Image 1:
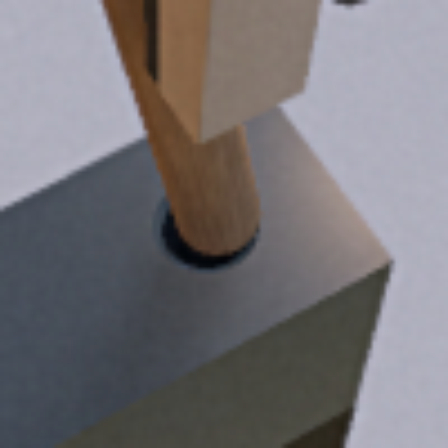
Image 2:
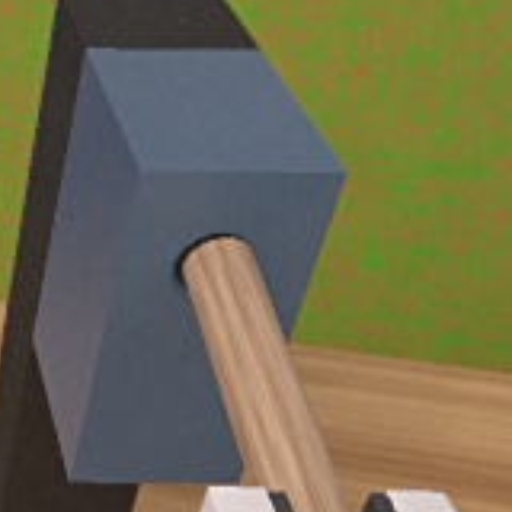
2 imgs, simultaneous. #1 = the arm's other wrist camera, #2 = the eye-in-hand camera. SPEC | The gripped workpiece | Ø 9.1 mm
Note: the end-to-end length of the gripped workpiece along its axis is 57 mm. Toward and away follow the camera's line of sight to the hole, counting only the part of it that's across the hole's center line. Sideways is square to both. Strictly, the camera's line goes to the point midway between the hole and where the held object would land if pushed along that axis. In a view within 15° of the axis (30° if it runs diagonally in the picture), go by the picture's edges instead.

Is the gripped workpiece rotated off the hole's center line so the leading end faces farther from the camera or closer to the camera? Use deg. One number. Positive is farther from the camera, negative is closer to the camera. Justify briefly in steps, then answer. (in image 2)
Leading end at (217, 263)
30 mm back along its center line: (275, 432)
If it were straight, that would be at (285, 400)
The difference has a component of 28.6 px farther from the camera
At about 6.1 px/mm, that's 28.6 / 6.1 = 4.7 mm
Its tail end leans asin(4.7 / 30) = 9° that way, so its leading end points closer to the camera
Final answer: -9
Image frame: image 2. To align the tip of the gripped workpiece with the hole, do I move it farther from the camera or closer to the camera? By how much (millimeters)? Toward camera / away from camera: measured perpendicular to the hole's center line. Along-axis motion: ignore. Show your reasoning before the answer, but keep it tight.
Image 2: leading end at (217, 263), hole at (213, 269)
Image 1: leading end at (218, 214), hole at (205, 225)
Let g be the gap along the axis, d the offset away from image 2's camera, and s the offset to the right in image 2
s ≈ 0.9 mm
In image 2 it looks -0.4 mm out along the axis: 0.6 g + 0.8 d = -0.4
In image 1 it looks 1.2 mm out along the axis: 0.48 g - 0.81 d - 0.34 s = 1.2
Solving: g = 1.0 mm, d = -1.3 mm
Final answer: 1.3 mm farther
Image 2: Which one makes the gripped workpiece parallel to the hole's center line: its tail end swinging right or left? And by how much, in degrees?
5° right
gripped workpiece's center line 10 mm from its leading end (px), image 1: (207, 176)
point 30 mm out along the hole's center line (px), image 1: (214, 67)
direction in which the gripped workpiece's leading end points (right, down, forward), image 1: [0.13, 0.36, 0.92]
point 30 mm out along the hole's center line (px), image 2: (278, 406)
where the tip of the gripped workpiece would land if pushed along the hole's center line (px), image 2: (215, 259)
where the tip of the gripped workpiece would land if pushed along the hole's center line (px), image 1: (218, 219)
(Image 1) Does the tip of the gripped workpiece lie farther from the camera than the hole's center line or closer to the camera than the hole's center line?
farther
